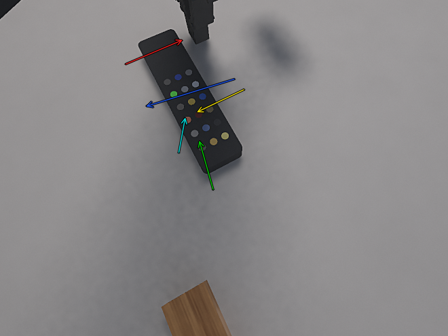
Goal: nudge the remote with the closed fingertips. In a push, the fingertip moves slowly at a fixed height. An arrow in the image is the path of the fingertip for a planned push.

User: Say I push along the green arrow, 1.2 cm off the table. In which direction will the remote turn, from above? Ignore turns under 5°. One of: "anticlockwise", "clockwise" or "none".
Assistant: none

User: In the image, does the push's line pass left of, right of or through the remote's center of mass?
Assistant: Through it

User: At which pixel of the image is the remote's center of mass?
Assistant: [187, 96]

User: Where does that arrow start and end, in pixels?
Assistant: From [213, 189] to [199, 141]
